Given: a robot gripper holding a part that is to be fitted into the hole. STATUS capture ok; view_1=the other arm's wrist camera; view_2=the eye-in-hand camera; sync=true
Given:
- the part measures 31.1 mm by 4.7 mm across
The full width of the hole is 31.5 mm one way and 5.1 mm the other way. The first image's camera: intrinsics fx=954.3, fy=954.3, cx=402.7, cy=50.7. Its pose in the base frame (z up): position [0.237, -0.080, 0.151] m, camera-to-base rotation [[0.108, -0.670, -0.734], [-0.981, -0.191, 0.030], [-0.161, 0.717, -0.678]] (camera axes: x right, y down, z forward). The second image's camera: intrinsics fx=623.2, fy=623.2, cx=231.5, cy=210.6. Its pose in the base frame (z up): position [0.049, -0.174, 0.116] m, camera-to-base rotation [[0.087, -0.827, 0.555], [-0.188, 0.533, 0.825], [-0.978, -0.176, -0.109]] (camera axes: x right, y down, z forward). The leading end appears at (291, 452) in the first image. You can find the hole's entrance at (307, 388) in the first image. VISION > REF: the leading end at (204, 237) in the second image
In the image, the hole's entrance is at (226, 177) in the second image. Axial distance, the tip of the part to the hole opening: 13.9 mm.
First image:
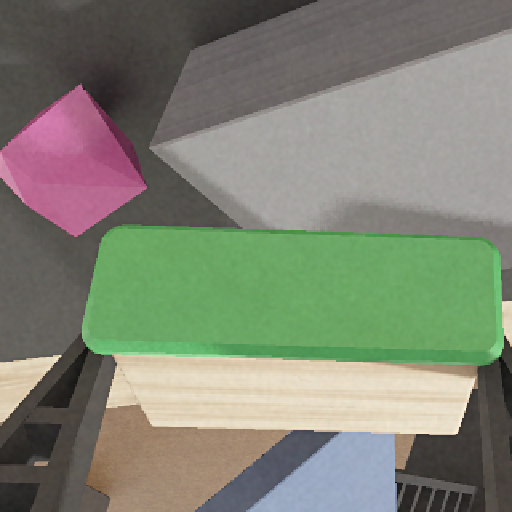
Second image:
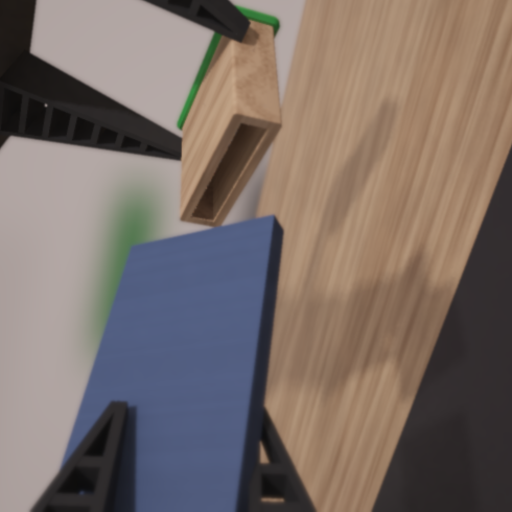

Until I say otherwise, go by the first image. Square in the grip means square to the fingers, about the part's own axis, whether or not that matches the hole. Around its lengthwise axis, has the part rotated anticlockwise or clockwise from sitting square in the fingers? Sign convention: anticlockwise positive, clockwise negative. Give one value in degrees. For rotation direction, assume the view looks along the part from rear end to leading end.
28
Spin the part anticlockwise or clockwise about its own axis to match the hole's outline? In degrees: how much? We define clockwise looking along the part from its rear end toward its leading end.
43 degrees anticlockwise
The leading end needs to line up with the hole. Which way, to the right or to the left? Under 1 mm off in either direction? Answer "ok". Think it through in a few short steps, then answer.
Leading end at (291, 452), hole at (307, 388)
Gap along the axis ≈ 13.9 mm
Pushed straight in, it lands at (286, 420)
Its miss has a component of 25.4 px to the left
Scale that way ≈ 8.57 px/mm
Offset = 25.4 / 8.57 = 3.0 mm
So: Right
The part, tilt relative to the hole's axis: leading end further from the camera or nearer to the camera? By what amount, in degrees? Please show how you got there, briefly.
Leading end at (291, 452)
10 mm back along its center line: (297, 486)
If it were straight, that would be at (294, 471)
The difference has a component of 15.6 px nearer to the camera
At about 7.76 px/mm, that's 15.6 / 7.76 = 2.0 mm
Its rear end leans asin(2.0 / 10) = 12° that way, so its leading end points further from the camera
So: 12 degrees further
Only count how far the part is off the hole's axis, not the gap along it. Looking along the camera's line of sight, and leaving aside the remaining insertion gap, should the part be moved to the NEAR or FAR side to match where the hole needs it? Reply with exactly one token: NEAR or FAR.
FAR
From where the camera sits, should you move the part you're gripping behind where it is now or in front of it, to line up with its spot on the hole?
Behind
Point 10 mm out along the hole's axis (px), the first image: (310, 413)
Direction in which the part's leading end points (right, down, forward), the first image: [-0.01, -0.75, -0.67]
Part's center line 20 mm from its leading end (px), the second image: (184, 327)
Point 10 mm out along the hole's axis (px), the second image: (226, 218)
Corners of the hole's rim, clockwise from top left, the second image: (241, 123), (267, 129), (213, 221), (191, 217)
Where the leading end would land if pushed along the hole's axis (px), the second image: (205, 180)
